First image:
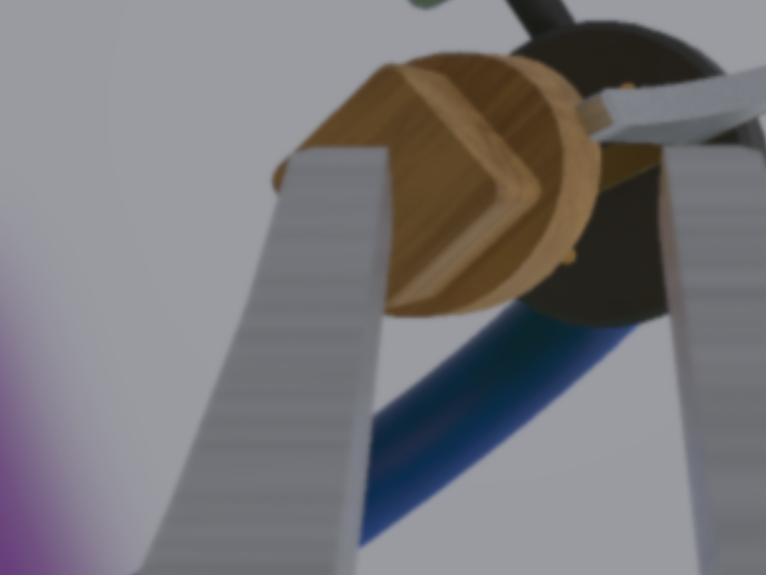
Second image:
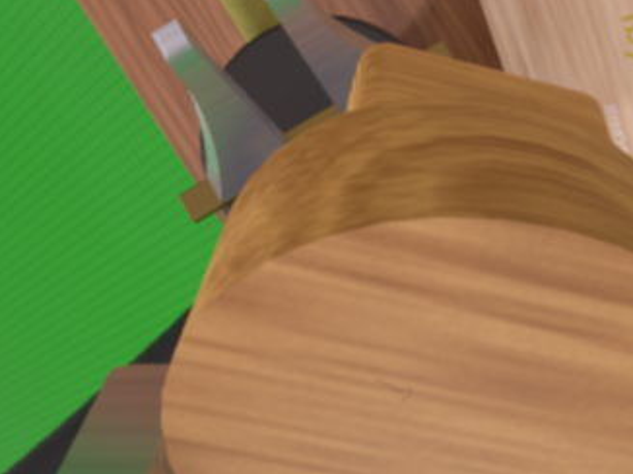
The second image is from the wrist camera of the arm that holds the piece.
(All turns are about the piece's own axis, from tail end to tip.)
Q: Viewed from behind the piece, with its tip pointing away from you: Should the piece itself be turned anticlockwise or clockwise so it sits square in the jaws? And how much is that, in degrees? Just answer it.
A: Anticlockwise, 17°
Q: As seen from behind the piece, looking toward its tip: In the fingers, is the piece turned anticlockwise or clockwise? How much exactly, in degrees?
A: Clockwise, 17°
